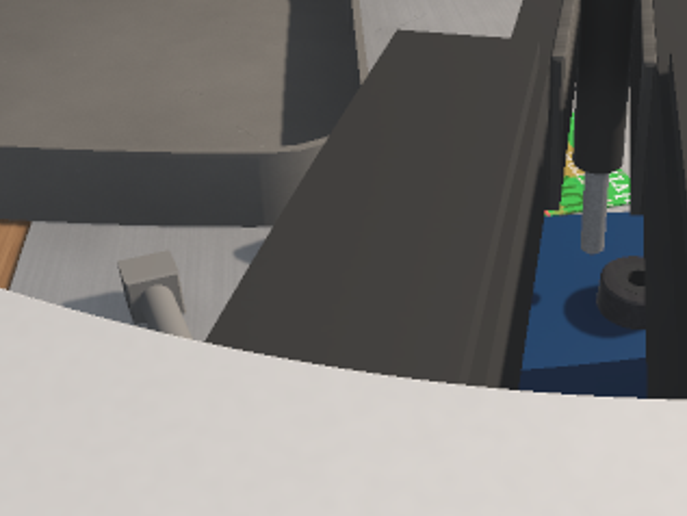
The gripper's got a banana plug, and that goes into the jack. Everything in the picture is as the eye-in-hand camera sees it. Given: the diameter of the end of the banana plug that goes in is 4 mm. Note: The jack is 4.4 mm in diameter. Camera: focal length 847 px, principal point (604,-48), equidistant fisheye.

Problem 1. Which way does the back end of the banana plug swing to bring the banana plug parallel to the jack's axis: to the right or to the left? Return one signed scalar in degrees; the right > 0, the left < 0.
3.6
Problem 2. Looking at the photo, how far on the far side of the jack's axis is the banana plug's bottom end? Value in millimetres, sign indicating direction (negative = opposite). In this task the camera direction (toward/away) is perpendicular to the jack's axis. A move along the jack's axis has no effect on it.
2.3
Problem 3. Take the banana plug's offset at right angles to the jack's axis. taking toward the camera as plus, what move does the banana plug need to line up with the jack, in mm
+2.3 mm
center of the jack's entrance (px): (640,278)
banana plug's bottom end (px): (592,249)
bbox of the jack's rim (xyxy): [627, 270, 653, 286]
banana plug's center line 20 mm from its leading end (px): (598,150)
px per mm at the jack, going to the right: 5.9
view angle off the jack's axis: 51.5°
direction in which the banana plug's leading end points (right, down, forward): [-0.06, 0.95, 0.30]
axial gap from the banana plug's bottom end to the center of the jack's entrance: 2.8 mm
